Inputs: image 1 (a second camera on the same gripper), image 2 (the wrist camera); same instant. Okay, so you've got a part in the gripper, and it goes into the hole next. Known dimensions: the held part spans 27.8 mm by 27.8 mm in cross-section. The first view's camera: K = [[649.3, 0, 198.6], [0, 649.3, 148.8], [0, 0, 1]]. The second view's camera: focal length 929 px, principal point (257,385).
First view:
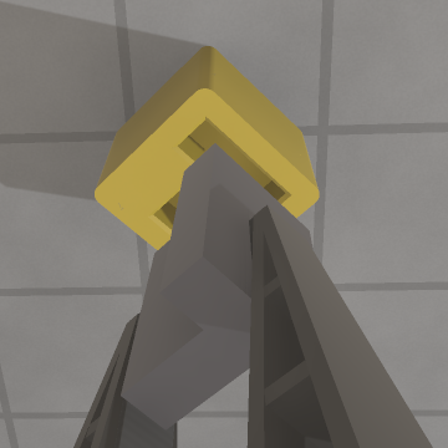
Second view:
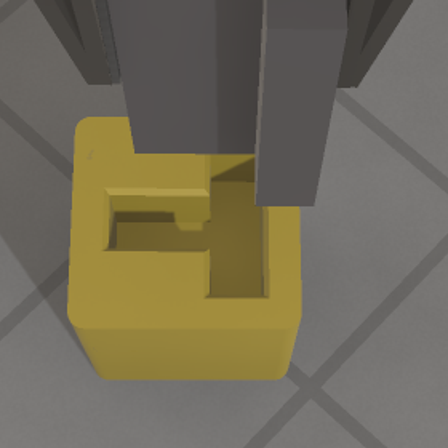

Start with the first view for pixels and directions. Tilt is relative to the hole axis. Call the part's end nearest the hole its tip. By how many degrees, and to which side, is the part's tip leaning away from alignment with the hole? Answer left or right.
2 degrees, right

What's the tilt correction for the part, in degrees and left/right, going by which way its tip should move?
2° left
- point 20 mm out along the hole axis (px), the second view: (181,169)

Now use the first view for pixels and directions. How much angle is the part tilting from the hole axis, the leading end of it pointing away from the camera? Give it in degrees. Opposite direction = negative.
2

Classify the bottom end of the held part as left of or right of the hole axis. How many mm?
2.4 mm right

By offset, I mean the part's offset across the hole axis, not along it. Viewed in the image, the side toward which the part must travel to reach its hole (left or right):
Left
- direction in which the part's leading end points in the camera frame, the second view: [-0.03, 0.29, 0.96]
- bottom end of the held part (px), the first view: (215,228)

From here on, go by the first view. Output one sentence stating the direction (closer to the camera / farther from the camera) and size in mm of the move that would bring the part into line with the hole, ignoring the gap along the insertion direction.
Move it 7.4 mm farther from the camera.

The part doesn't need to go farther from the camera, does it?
Yes, it does.
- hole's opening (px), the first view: (206,195)
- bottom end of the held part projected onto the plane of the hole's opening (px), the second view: (223,203)
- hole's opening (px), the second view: (186,219)
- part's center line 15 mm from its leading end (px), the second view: (223,68)

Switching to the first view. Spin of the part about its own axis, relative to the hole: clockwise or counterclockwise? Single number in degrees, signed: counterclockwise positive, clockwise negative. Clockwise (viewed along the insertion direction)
0
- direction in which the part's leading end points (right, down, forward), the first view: [0.06, -0.39, 0.92]
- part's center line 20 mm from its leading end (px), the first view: (211,284)
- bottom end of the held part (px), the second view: (223,126)
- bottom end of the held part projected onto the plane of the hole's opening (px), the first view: (216,169)

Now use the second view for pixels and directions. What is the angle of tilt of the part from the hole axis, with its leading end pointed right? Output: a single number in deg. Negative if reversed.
0
